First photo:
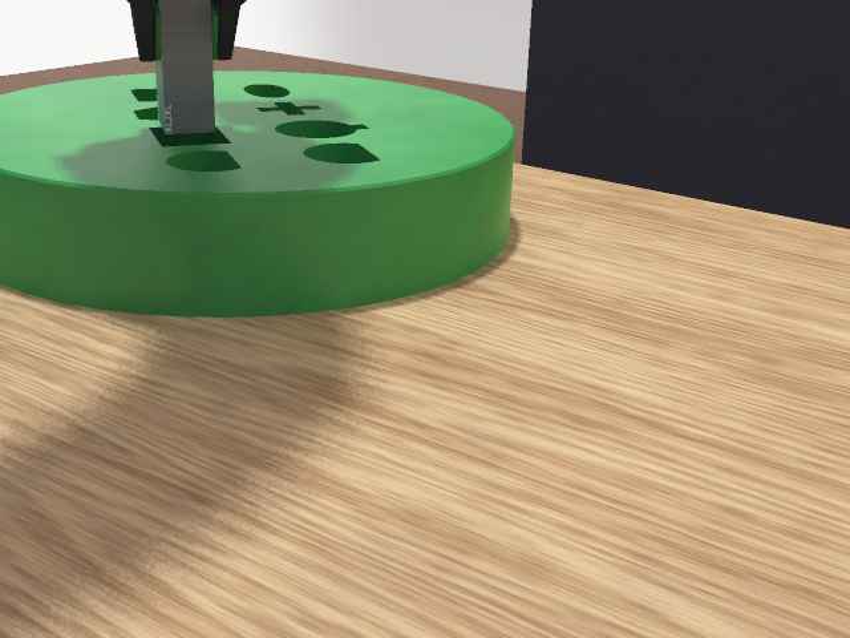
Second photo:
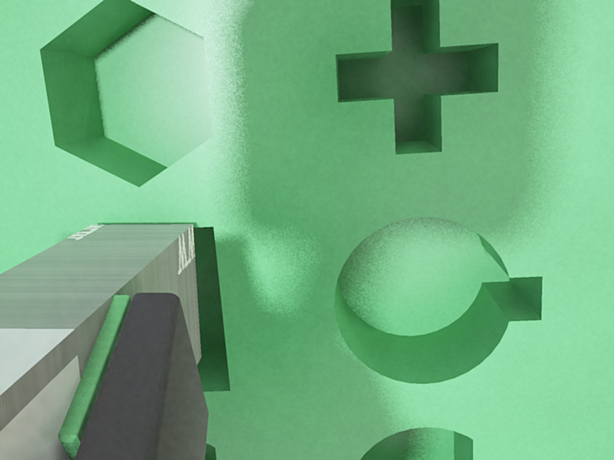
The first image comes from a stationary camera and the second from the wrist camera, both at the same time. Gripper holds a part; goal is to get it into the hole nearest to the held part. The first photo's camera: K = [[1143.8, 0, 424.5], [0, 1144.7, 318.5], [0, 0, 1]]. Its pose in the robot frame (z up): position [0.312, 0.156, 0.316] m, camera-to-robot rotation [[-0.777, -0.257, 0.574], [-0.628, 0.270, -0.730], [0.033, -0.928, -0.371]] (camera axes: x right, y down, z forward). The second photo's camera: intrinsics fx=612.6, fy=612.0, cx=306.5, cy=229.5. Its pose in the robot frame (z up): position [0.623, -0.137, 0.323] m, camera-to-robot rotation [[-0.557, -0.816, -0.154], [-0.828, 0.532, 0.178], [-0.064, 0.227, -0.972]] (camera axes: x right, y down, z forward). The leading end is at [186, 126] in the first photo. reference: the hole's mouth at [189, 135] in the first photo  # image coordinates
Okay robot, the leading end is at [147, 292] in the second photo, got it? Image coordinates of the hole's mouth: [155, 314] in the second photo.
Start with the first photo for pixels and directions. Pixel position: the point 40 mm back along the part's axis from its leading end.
[180, 4]
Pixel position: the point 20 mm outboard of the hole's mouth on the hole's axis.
[186, 75]
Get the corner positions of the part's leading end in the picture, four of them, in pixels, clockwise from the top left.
[158, 120], [205, 118], [215, 132], [165, 134]
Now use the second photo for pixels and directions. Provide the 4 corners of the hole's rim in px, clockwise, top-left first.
[76, 233], [213, 226], [230, 390], [101, 394]
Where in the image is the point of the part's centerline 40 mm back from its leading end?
[18, 425]
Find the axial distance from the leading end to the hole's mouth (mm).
2.1 mm
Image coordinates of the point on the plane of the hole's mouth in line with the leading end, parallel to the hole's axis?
[151, 288]
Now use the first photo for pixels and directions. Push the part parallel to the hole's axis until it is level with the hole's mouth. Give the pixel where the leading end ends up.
[186, 132]
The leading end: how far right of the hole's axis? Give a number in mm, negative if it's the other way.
-0.8
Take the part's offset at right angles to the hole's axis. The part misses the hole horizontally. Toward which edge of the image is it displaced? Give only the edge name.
left
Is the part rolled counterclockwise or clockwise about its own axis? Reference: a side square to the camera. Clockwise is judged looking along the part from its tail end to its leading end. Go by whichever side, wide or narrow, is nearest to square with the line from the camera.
Counterclockwise
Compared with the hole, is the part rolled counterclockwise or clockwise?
Clockwise
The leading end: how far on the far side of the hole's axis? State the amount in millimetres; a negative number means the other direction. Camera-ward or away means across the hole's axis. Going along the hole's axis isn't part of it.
4.5
